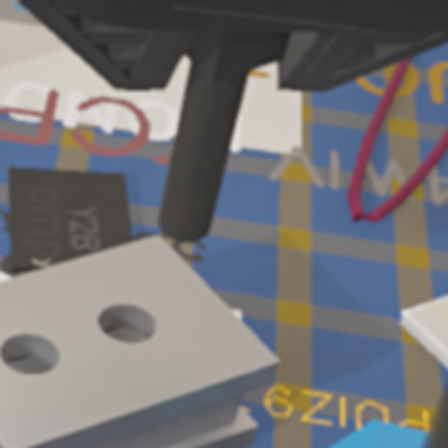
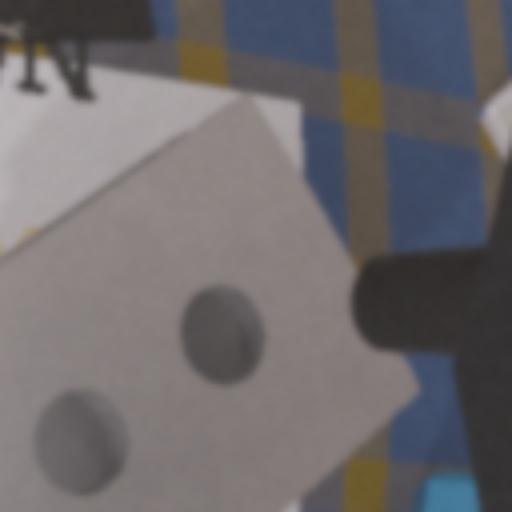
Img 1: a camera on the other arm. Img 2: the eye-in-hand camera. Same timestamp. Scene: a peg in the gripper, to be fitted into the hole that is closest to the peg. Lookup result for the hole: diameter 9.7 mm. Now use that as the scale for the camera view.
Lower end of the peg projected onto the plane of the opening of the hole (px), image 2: (268, 331)
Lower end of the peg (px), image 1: (183, 228)
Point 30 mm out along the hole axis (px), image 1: (161, 165)
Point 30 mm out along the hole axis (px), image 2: (408, 286)
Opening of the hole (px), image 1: (127, 323)
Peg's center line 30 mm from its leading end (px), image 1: (221, 62)
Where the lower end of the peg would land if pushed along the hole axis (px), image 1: (159, 325)
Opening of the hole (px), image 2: (223, 335)
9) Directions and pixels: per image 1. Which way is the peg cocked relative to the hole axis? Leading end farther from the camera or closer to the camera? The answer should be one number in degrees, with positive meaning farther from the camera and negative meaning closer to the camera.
8
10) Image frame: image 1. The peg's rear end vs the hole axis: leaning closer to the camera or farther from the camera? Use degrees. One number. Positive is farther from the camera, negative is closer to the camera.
-8
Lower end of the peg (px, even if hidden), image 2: (381, 303)
